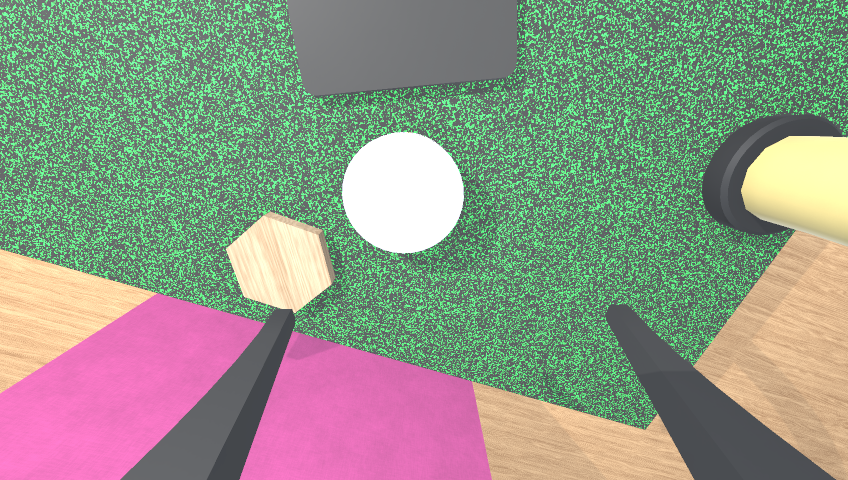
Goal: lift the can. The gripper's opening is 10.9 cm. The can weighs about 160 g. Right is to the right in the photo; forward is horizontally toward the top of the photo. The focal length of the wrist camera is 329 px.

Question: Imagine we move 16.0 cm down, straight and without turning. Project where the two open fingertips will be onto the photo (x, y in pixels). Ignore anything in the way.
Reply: (366, 206) and (501, 205)

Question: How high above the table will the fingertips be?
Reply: 0.3 cm

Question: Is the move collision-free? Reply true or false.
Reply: false

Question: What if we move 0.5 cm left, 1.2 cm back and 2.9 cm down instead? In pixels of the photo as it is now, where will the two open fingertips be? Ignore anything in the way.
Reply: (309, 302) and (555, 298)

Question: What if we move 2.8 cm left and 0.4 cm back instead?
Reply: (214, 325) and (525, 321)

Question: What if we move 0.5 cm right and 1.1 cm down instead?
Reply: (317, 299) and (604, 295)

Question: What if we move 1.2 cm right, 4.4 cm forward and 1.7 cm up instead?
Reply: (292, 198) and (721, 193)

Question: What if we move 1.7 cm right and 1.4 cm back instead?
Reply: (345, 348) and (646, 344)

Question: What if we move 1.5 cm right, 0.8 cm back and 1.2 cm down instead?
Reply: (345, 314) and (624, 310)

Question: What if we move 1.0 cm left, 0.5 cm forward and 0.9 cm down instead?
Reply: (273, 289) and (568, 285)

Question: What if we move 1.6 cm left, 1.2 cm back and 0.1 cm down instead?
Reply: (253, 342) and (555, 337)
